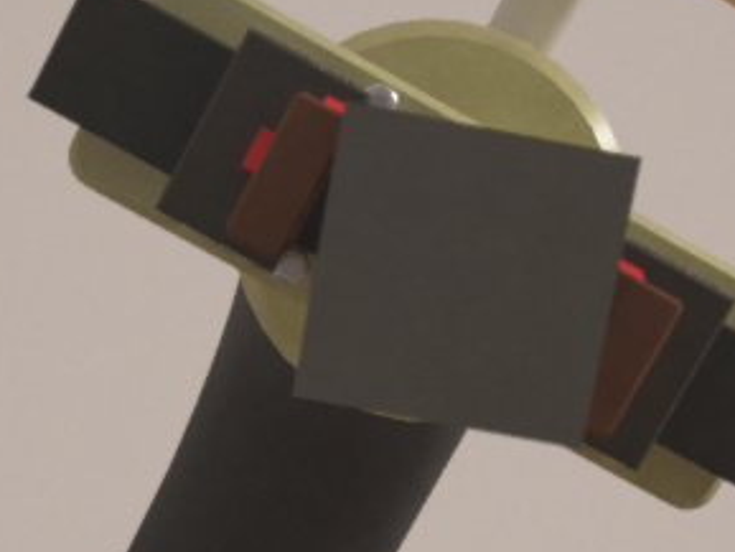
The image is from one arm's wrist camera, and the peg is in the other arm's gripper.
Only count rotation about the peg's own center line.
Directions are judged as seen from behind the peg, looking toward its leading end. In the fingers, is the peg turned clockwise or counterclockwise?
Clockwise

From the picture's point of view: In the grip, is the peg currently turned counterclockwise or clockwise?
Counterclockwise

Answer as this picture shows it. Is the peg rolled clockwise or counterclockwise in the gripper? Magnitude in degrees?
Counterclockwise, 18.1 deg

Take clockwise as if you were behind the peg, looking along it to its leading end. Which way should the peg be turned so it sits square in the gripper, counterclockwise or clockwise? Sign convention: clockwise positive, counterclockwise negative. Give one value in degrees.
-18.1
